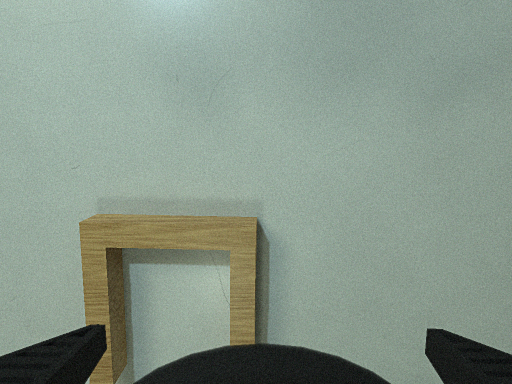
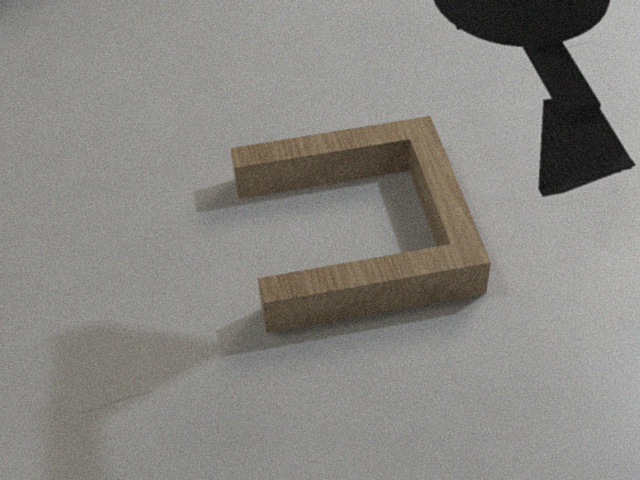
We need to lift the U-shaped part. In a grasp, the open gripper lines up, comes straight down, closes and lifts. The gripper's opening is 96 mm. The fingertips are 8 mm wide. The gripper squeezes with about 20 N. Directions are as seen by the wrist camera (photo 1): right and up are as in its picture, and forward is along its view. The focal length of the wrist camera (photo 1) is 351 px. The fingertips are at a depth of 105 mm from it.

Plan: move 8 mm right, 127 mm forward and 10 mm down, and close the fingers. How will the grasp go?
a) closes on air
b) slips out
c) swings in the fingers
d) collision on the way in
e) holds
e
